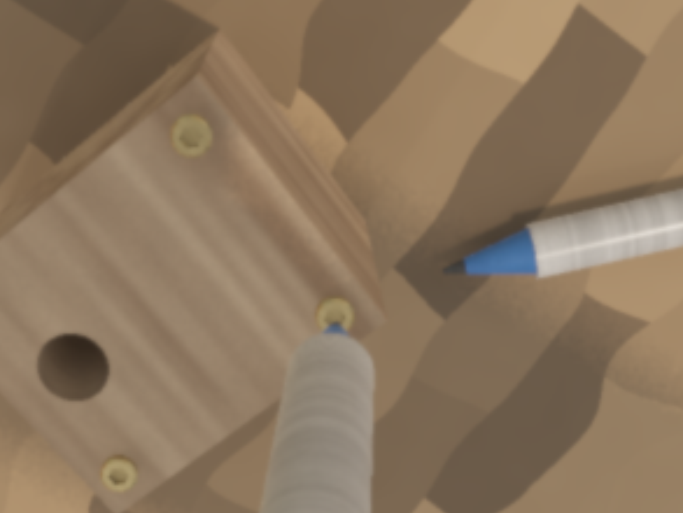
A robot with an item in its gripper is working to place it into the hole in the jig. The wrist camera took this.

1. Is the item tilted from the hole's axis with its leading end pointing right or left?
Right
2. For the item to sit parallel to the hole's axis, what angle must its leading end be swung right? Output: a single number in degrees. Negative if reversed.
-4
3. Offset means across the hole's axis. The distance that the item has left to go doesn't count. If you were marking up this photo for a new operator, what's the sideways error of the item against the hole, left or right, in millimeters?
Right, 34.2 mm
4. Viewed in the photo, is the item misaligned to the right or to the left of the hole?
Right
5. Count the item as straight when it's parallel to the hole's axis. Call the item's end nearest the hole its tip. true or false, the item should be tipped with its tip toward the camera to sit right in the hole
false
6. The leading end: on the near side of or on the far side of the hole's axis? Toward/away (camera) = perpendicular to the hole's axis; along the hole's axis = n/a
Near side
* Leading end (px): (336, 324)
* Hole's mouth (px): (73, 367)
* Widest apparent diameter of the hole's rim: 74 px
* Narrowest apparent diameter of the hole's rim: 67 px
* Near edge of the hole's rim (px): (78, 334)
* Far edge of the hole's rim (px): (68, 400)
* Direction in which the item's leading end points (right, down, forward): [0.08, -0.44, 0.89]
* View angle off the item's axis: 20°
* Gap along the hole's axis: 18.7 mm
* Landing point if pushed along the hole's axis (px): (331, 281)
